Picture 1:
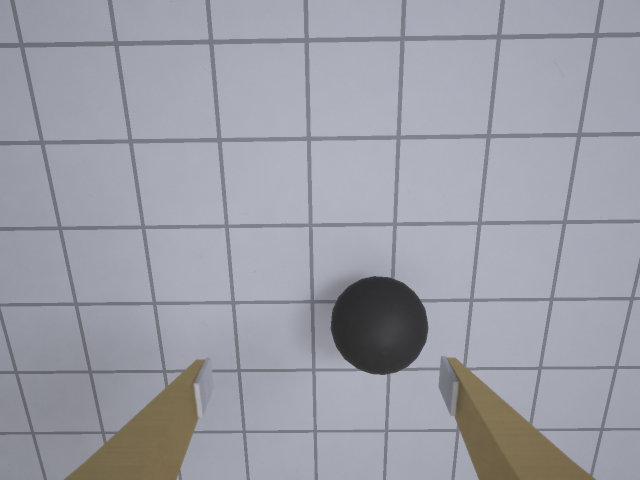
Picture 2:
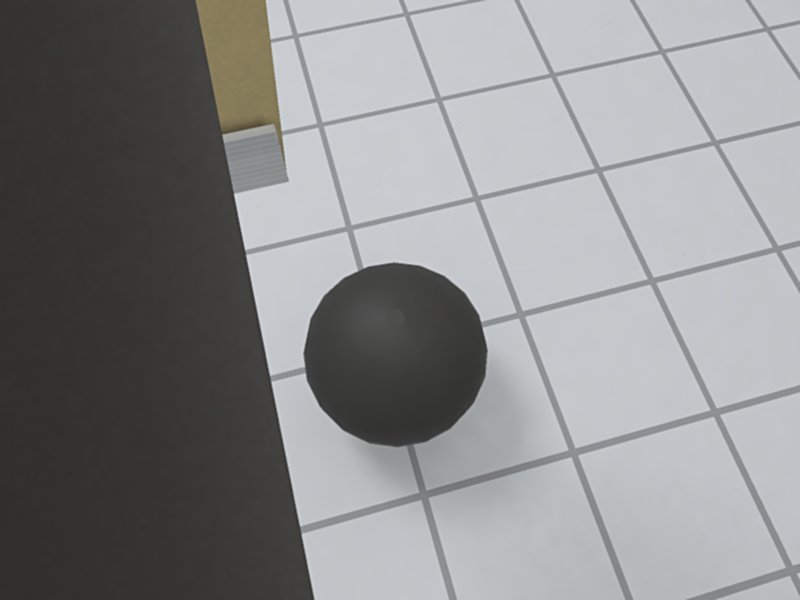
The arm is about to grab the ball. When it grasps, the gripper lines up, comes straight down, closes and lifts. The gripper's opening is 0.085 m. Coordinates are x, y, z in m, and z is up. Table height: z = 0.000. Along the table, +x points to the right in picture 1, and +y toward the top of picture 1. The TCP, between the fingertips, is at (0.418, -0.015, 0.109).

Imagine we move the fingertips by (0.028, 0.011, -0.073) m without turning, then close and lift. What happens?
The fingers miss it, and close on air.
